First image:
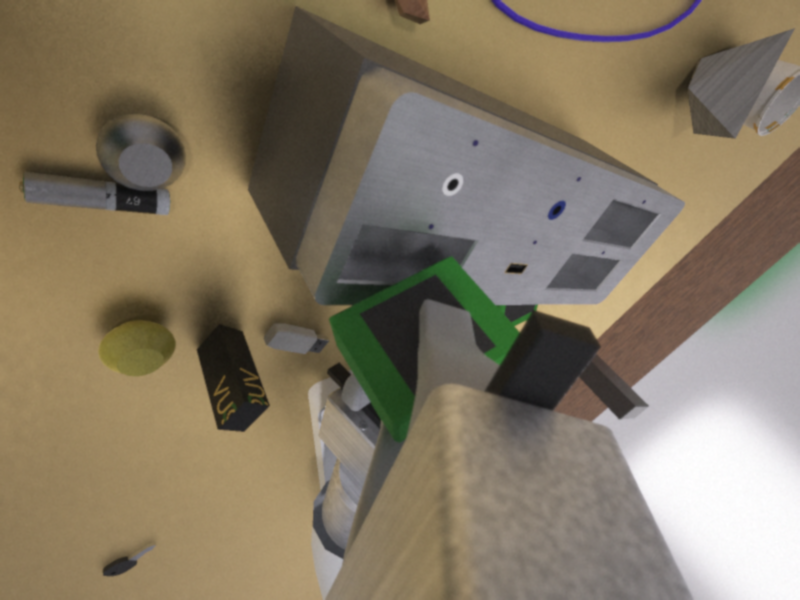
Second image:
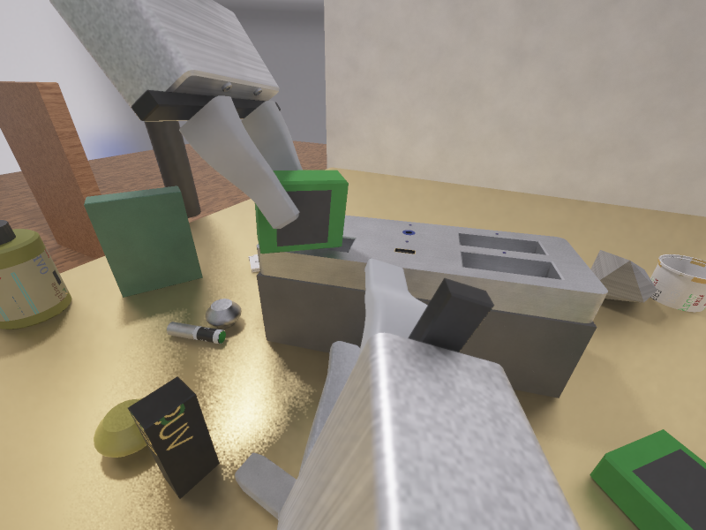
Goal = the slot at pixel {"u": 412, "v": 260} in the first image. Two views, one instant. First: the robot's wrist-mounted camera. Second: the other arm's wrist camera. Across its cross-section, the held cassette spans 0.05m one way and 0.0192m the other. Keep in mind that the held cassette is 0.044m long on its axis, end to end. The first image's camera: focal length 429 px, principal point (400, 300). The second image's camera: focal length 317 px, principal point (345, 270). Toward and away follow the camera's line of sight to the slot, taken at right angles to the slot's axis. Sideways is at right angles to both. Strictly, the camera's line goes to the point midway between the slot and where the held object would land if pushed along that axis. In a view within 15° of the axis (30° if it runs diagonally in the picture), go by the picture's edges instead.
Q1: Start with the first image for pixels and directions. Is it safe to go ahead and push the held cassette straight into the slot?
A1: Not yet. Tilt the held cassette's tail end 7.3 degrees to the near side, pivoting on its leading end. Roll it 32.9 degrees clockwise, as seen from its tail end. Shift the held cassette 14.5 mm right and 5.8 mm to the near side. Then push it straight in.

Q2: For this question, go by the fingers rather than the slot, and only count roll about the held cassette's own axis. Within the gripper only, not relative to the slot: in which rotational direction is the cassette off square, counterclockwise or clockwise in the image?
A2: Counterclockwise

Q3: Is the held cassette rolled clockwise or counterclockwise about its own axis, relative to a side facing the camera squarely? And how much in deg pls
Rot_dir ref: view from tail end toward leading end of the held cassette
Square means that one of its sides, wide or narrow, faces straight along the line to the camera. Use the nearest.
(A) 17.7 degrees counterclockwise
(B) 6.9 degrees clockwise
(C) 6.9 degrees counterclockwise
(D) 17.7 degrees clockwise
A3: D
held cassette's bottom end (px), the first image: (392, 298)
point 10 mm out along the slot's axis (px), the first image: (426, 277)
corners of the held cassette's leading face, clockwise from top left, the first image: (331, 316), (446, 257), (443, 284), (337, 340)
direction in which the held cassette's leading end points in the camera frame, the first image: [-0.52, -0.70, 0.49]
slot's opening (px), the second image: (313, 240)
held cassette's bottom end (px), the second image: (299, 243)
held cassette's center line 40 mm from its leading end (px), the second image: (300, 182)
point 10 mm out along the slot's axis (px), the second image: (313, 226)
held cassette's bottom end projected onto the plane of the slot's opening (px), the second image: (299, 249)
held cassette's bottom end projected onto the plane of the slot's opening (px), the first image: (387, 292)

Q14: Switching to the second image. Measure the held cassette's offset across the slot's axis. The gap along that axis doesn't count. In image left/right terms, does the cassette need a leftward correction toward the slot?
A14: No

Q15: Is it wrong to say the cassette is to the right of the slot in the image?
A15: Yes
